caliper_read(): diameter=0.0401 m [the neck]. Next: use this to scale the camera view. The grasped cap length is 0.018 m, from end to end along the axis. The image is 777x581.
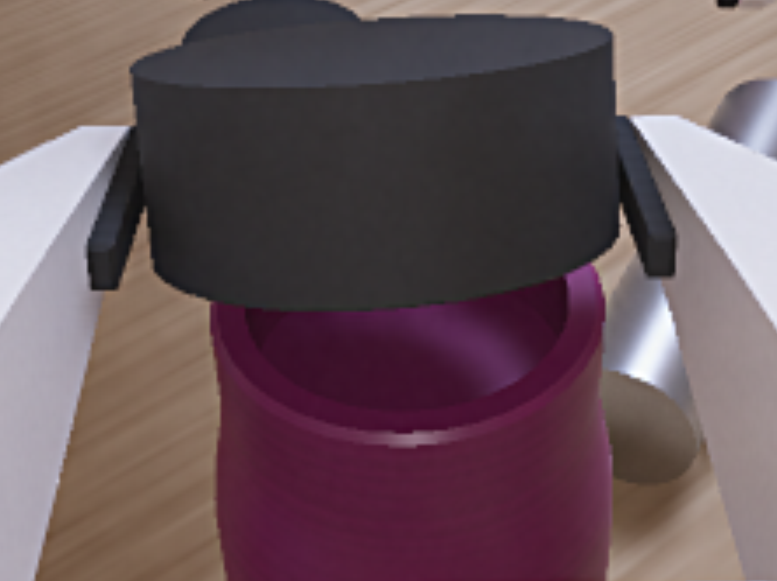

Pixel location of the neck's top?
(407, 294)
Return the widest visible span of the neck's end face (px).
380 px
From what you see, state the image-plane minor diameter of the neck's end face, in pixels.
250 px
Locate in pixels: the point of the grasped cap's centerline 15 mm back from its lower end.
(375, 83)
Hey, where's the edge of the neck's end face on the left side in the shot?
(217, 302)
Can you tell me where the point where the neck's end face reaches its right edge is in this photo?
(595, 286)
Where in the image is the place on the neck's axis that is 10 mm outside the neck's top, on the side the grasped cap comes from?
(404, 217)
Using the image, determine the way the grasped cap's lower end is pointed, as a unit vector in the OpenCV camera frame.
[0.07, 0.97, 0.24]
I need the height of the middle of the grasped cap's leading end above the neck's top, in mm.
11 mm
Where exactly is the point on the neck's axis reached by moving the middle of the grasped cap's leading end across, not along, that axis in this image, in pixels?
(404, 212)
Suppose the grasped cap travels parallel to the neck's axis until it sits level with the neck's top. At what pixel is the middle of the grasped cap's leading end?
(390, 323)
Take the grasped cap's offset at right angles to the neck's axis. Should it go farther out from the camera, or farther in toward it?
Farther out from the camera, 4 mm.
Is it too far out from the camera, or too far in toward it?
Too far in toward the camera, 4 mm.
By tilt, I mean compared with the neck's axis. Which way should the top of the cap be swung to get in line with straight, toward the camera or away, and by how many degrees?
Toward the camera, 24°
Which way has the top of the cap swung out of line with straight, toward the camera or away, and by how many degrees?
Away from the camera, 24°
